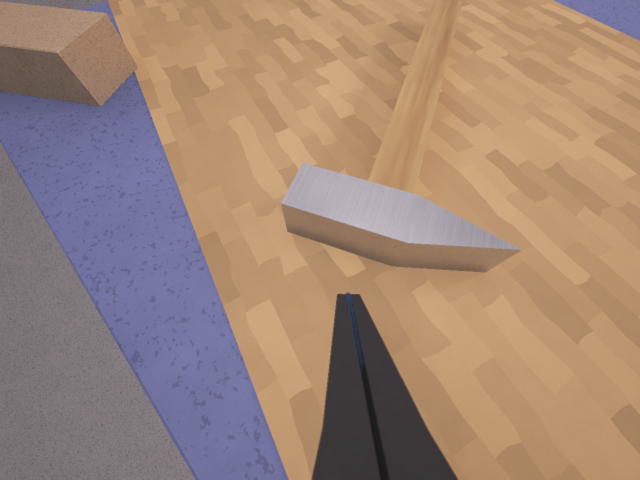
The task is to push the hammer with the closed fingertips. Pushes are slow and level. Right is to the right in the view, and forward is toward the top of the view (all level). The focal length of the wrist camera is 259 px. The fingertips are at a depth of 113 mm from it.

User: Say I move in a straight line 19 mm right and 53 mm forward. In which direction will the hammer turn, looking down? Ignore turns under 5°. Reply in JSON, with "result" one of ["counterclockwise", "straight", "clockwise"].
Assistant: {"result": "straight"}

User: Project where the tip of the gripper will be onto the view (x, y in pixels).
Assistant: (379, 199)

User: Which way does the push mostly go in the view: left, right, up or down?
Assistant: up

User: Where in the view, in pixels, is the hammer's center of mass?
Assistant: (380, 197)

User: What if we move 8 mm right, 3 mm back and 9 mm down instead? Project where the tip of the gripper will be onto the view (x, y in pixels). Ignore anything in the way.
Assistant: (363, 311)

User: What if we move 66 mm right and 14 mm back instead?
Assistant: (510, 333)
